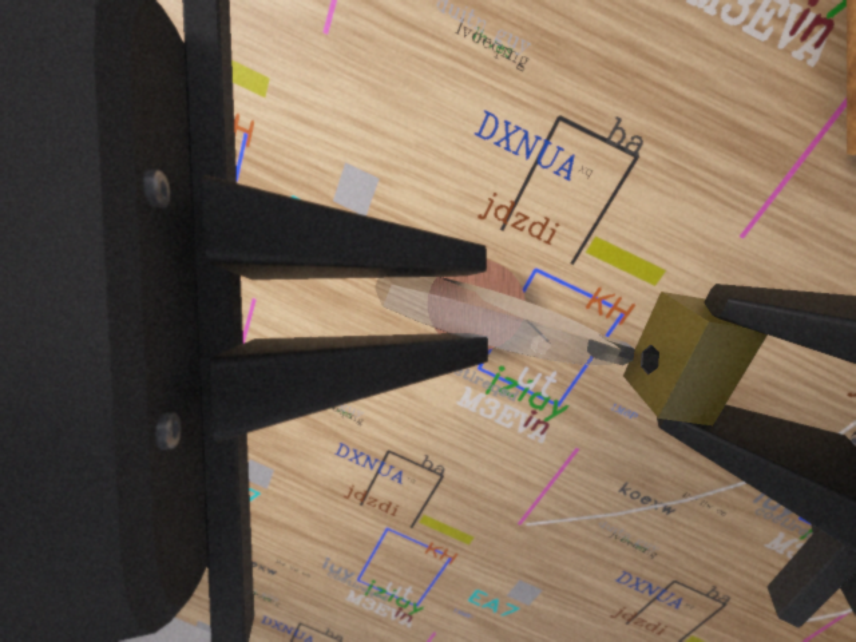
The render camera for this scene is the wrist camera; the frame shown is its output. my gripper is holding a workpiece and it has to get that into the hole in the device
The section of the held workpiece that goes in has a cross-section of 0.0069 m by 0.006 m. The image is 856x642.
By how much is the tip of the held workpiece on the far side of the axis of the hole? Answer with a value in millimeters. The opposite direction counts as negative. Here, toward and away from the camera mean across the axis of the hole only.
3.4
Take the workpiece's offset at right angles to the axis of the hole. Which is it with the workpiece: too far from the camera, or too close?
Too far from the camera, 3.4 mm.
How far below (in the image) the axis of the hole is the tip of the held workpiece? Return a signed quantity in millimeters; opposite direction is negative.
-0.5
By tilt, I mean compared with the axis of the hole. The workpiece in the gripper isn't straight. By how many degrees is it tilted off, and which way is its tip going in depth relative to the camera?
20°, tip away from the camera
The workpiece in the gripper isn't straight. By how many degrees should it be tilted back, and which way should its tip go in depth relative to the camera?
20°, tip toward the camera
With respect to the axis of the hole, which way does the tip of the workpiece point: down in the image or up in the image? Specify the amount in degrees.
5 degrees down
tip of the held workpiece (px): [625, 354]
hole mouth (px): [649, 359]
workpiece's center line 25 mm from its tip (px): [561, 336]
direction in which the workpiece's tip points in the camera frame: [0.88, 0.23, 0.42]
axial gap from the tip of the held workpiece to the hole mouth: 5.4 mm
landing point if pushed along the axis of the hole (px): [642, 356]
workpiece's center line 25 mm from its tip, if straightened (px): [542, 341]
